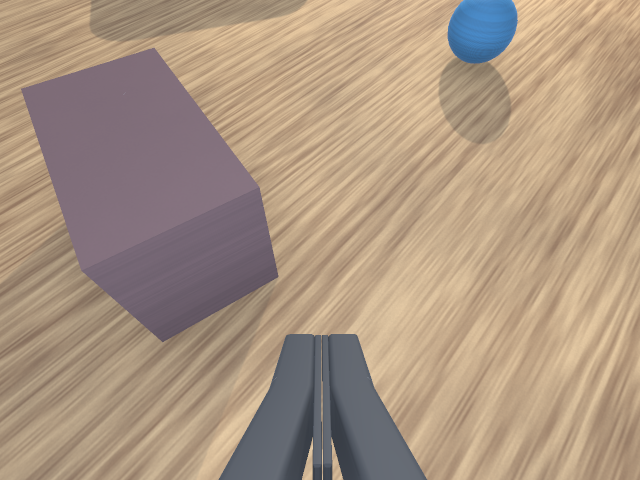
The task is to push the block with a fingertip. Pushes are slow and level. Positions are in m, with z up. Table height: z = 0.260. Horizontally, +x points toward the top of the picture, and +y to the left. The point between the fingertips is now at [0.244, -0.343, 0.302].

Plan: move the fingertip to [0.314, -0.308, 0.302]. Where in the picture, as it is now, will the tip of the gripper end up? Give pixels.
[231, 175]

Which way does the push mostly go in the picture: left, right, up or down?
up

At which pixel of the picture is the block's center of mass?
[158, 189]

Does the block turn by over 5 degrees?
Yes.
